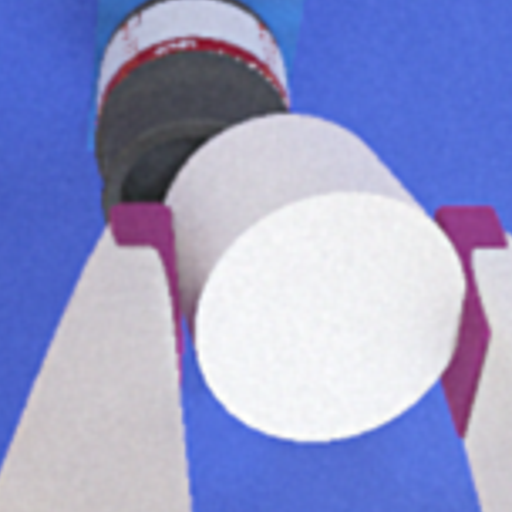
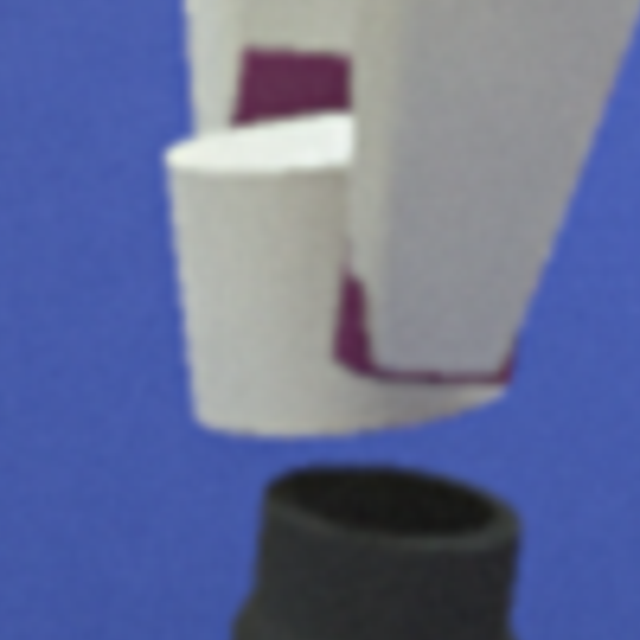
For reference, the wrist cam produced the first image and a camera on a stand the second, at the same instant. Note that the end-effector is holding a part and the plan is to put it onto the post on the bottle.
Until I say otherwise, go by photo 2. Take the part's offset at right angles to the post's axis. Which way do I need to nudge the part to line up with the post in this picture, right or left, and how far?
Right, 5.3 mm
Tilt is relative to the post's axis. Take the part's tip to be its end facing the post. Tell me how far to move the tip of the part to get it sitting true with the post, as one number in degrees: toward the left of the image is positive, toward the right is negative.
12.5°
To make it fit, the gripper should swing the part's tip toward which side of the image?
Left
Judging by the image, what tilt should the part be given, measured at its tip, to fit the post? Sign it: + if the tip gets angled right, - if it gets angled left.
-12.5°
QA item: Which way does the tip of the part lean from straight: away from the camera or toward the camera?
The tip leans 4.5° toward the camera.
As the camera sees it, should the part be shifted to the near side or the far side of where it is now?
the near side
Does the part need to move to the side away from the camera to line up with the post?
No
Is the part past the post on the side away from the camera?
Yes
